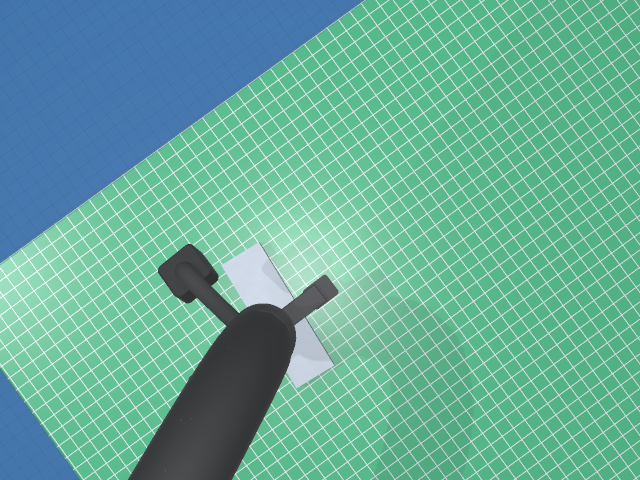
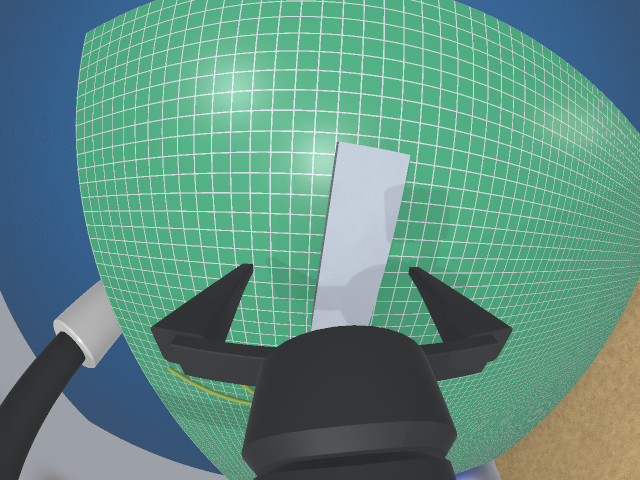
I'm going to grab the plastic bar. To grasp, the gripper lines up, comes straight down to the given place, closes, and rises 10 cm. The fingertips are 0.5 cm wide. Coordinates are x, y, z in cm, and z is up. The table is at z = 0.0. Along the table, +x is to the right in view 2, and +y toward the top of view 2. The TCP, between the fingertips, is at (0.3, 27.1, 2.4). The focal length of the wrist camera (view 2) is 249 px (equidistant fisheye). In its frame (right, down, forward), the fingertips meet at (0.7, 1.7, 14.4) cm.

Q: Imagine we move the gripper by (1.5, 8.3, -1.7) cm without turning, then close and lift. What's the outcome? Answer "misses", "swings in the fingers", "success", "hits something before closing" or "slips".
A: misses

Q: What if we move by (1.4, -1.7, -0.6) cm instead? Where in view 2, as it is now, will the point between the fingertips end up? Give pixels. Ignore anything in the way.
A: (354, 288)
